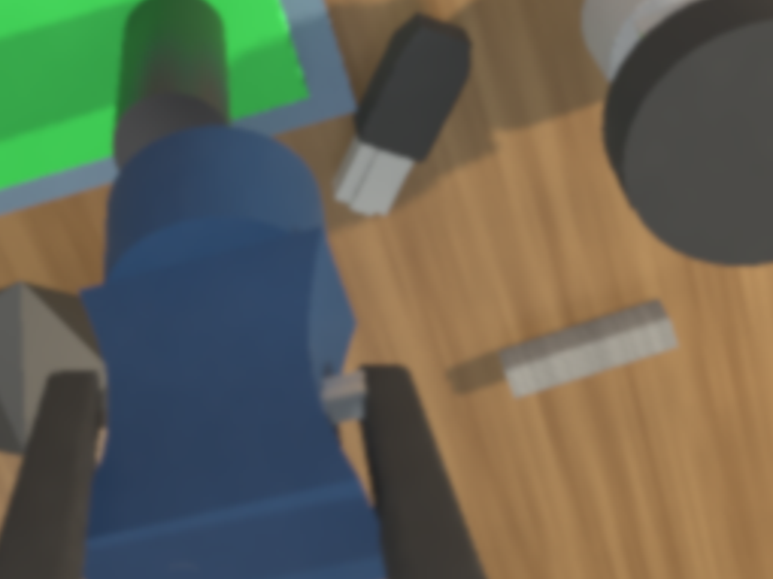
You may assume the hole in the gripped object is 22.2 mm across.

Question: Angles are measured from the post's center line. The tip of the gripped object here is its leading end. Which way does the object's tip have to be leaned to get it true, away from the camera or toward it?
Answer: Away
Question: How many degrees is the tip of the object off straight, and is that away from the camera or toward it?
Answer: 8°, toward the camera
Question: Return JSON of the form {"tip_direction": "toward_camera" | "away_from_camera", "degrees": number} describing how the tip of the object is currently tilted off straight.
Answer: {"tip_direction": "toward_camera", "degrees": 8}
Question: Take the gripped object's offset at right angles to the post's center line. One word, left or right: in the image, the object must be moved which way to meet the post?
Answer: left
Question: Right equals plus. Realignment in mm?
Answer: -6.6 mm
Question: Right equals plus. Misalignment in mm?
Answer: 6.6 mm
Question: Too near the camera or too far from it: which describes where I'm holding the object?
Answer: Too near the camera.
